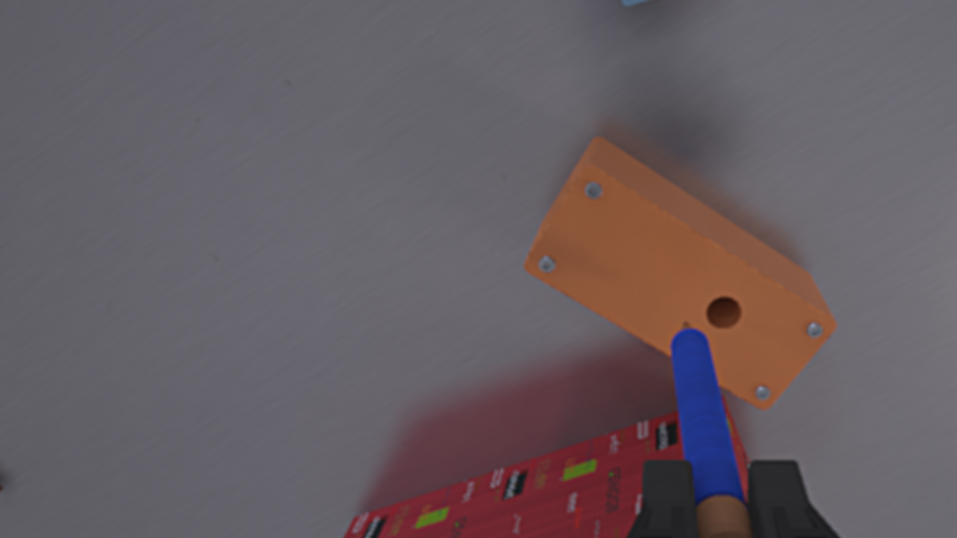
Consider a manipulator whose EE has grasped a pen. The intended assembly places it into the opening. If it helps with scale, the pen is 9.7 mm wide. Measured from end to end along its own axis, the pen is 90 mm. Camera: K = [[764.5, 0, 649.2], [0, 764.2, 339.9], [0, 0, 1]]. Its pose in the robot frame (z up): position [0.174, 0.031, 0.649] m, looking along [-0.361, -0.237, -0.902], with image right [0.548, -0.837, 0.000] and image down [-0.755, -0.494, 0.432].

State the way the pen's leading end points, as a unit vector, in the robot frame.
[-0.02, 0.03, -1.00]
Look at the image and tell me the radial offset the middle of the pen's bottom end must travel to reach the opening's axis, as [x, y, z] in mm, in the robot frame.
[4.1, -11.0, 0.0]
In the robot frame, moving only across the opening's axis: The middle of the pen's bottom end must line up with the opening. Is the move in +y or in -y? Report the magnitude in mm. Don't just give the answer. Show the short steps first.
Move right ≈ 10.8 mm, along [0.69, -0.73, 0.00]
Move away from the camera ≈ 4.6 mm, along [-0.73, -0.69, 0.00]
y: 10.8 × -0.73 + 4.6 × -0.69 = -11.1 mm
Answer: -y, 11.1 mm
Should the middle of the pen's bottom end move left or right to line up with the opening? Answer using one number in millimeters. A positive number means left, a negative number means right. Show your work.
Leading end at (685, 323), opening at (723, 312)
Gap along the axis ≈ 13.1 mm
Pushed straight in, it lands at (683, 304)
Its miss has a component of 38.0 px left
Scale that way ≈ 3.52 px/mm
Offset = 38.0 / 3.52 = 10.8 mm
Answer: -10.8
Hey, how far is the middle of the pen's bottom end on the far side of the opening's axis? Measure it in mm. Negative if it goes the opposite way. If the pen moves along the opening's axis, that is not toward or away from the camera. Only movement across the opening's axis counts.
-4.6
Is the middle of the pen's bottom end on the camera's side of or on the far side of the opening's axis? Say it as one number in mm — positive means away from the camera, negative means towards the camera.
-4.6
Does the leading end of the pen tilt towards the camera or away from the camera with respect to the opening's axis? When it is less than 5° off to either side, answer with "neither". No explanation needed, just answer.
neither
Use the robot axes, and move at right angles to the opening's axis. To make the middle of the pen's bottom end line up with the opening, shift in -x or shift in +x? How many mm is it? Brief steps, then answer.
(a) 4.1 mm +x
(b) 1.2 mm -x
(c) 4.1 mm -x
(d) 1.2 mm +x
Move right ≈ 10.8 mm, along [0.69, -0.73, 0.00]
Move away from the camera ≈ 4.6 mm, along [-0.73, -0.69, 0.00]
x: 10.8 × 0.69 + 4.6 × -0.73 = 4.1 mm
Answer: a
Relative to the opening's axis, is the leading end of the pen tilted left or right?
left
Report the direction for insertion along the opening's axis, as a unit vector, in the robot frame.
[0.00, 0.00, -1.00]
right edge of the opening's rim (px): (741, 310)
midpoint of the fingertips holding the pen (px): (718, 502)
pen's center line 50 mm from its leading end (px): (703, 421)
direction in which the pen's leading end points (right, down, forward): [-0.03, -0.43, 0.90]
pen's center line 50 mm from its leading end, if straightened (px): (696, 421)
